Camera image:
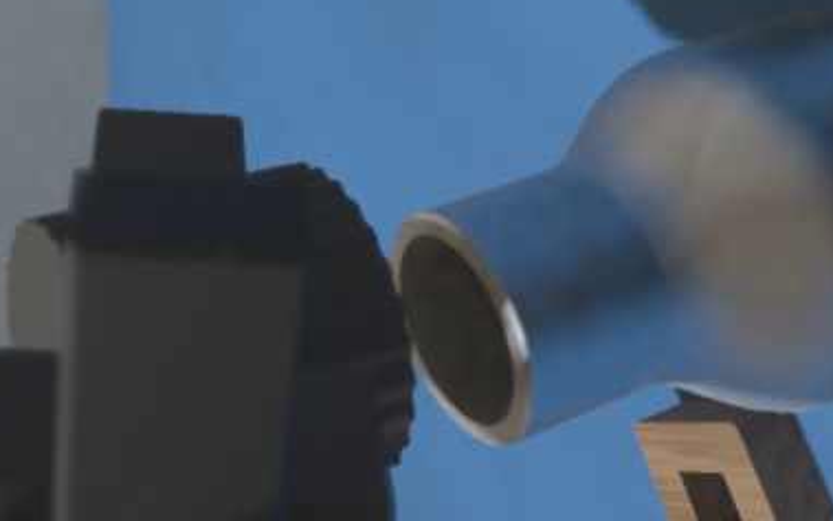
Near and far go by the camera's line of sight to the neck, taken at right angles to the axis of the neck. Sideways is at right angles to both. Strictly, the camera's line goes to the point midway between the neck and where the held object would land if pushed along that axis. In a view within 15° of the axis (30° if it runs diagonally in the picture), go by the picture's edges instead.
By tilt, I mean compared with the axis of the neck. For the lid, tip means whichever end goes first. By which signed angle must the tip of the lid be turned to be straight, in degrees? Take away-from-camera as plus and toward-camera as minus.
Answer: -3°
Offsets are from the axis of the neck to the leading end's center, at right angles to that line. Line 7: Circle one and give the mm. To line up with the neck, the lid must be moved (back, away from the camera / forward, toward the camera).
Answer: Forward, toward the camera, 1.9 mm
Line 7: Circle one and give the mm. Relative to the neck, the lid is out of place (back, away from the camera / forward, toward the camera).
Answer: Back, away from the camera, 1.9 mm
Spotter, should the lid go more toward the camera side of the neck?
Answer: Yes
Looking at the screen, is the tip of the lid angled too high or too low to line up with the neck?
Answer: Too low
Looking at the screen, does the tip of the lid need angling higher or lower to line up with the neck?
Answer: Higher
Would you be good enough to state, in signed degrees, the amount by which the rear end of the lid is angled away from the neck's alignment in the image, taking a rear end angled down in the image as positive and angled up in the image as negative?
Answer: -4°
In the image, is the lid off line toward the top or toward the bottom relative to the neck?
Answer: Toward the top
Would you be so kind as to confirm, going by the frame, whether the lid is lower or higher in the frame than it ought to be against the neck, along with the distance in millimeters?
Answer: Higher, 5.1 mm
